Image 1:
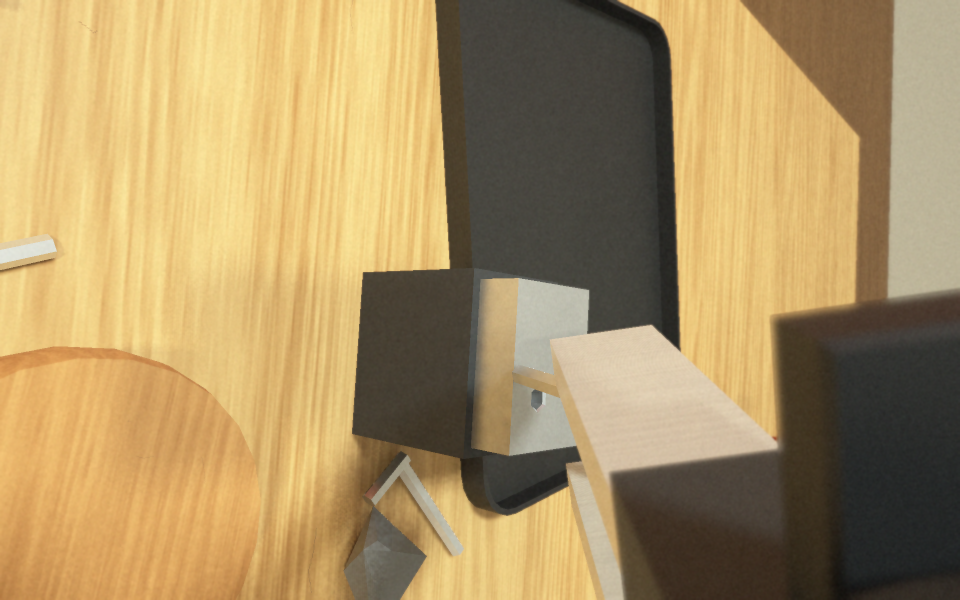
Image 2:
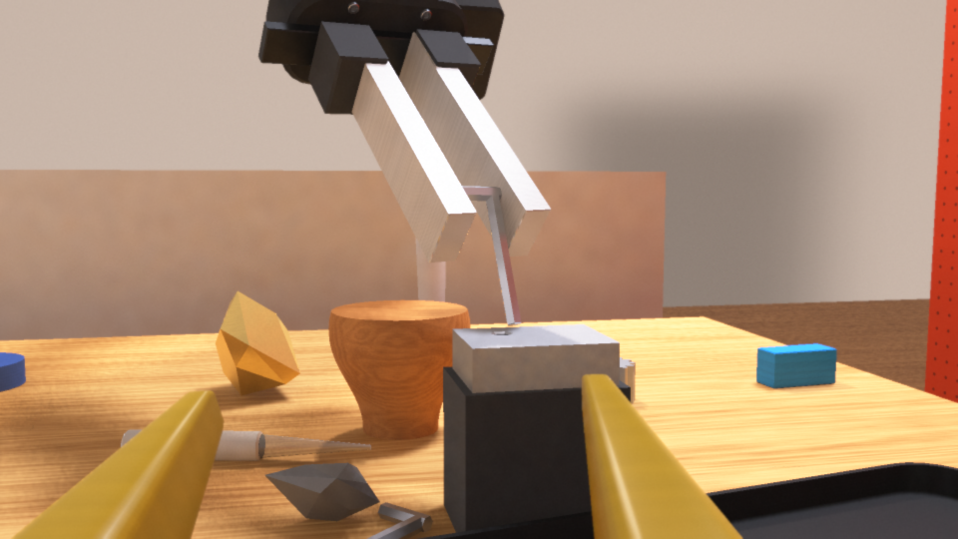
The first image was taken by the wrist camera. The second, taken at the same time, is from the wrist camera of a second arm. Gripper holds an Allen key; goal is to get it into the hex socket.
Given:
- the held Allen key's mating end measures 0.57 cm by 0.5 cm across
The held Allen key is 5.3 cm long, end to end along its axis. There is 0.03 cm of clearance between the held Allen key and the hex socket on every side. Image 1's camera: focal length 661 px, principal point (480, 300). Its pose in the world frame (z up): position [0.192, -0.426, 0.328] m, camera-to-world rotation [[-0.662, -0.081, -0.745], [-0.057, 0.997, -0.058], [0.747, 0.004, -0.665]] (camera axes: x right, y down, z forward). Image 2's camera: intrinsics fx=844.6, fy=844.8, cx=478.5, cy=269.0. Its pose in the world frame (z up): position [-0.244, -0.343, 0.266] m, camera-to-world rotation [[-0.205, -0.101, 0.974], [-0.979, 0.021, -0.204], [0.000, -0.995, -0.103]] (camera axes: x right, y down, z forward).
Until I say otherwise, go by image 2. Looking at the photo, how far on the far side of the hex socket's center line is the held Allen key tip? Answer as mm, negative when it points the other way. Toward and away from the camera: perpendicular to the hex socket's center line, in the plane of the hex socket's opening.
12.1
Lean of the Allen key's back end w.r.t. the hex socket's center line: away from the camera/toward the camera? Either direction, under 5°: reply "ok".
Away
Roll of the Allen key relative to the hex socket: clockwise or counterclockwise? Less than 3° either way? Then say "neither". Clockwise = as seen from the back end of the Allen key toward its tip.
Counterclockwise
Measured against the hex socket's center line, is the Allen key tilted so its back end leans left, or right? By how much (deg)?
Left, 10°
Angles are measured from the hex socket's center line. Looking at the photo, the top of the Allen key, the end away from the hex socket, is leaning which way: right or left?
left
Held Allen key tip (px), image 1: (519, 374)
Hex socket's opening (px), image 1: (538, 398)
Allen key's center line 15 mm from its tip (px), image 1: (549, 383)
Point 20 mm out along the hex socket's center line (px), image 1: (598, 406)
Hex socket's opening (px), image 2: (501, 333)
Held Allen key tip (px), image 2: (514, 324)
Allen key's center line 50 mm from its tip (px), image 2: (491, 193)
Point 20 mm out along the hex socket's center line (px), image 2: (502, 275)
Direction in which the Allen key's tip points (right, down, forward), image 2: [0.16, 0.96, -0.23]
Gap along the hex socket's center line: 1.0 mm
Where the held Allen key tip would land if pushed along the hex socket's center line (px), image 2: (514, 327)
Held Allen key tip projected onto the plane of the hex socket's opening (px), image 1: (516, 373)
